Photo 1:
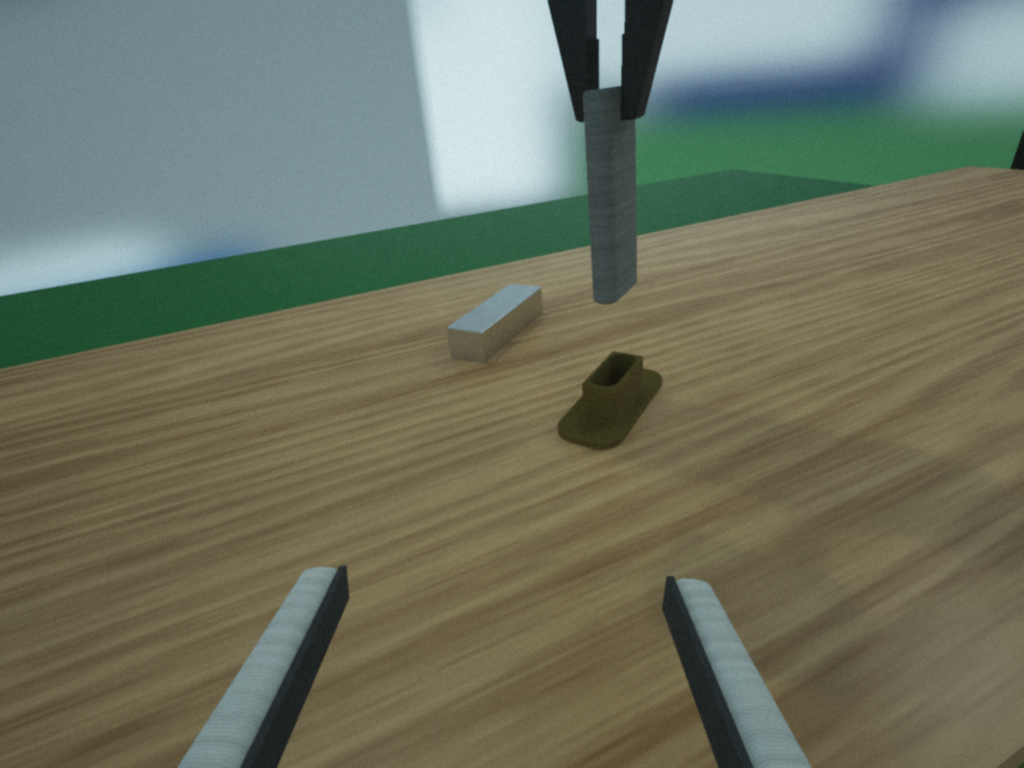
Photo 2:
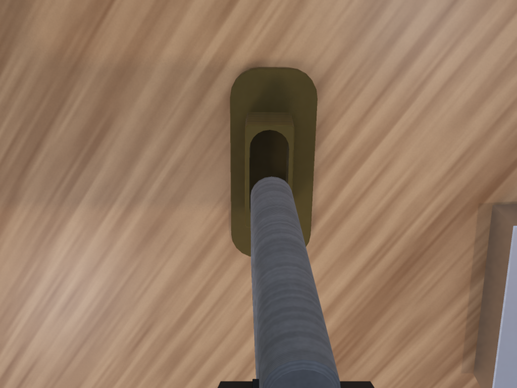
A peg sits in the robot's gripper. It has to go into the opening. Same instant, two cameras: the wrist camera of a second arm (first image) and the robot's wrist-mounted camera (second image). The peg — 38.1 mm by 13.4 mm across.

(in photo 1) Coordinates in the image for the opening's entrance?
[613, 369]
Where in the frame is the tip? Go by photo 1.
[615, 292]
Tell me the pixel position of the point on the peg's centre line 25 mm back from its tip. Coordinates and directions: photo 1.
[614, 244]
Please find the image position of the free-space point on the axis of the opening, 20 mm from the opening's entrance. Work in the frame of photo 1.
[614, 336]
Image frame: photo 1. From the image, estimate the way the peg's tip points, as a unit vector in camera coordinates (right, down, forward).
[0.12, 0.87, 0.47]
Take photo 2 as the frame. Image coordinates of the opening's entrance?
[268, 178]
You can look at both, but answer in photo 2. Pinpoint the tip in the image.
[271, 230]
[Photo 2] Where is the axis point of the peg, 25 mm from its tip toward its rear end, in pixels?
[275, 266]
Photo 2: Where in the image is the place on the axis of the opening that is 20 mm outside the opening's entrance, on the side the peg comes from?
[269, 197]
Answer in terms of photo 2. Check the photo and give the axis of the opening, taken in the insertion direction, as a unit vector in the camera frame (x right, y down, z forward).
[0.00, -0.37, 0.93]
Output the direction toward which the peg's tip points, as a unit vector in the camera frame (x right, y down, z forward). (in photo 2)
[-0.04, -0.36, 0.93]
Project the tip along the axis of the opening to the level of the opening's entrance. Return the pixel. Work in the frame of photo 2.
[269, 183]
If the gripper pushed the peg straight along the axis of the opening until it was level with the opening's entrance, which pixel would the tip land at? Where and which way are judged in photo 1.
[614, 367]
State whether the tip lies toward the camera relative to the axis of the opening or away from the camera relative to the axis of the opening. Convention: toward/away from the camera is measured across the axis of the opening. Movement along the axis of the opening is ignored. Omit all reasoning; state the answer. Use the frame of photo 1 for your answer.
Away
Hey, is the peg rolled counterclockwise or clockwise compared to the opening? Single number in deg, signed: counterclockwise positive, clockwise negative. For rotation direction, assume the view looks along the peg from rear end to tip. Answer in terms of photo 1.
0.7
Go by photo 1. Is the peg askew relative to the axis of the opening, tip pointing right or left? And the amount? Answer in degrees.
2.2° right
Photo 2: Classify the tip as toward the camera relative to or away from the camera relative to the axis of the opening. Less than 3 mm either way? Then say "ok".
ok
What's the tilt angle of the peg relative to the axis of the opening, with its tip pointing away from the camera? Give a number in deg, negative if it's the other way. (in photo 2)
0.6
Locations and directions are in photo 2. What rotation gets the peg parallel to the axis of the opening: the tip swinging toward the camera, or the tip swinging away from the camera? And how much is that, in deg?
0.6° toward
